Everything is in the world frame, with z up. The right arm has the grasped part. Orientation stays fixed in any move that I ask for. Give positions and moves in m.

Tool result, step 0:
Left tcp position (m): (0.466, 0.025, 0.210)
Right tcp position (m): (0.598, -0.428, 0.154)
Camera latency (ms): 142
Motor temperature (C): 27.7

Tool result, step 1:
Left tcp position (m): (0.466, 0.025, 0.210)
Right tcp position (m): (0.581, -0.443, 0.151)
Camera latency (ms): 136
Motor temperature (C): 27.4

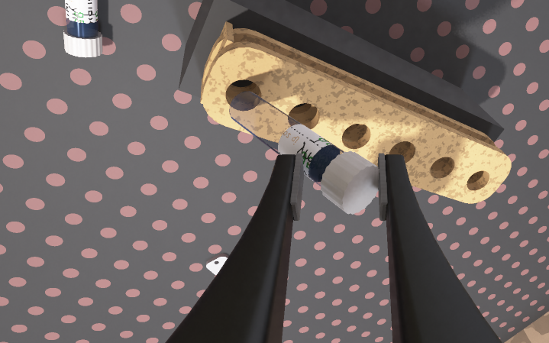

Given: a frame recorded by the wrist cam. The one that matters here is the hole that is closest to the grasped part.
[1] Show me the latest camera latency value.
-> 136 ms
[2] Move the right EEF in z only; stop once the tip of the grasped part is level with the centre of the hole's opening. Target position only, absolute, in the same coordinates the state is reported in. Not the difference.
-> (0.581, -0.443, 0.142)
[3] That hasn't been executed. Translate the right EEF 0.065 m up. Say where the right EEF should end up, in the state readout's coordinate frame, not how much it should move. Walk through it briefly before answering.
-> Now at (0.581, -0.443, 0.151)
Move by (0.000, 0.000, 0.065)
x: 0.581 + 0.000 = 0.581
y: -0.443 + 0.000 = -0.443
z: 0.151 + 0.065 = 0.216
Answer: (0.581, -0.443, 0.216)
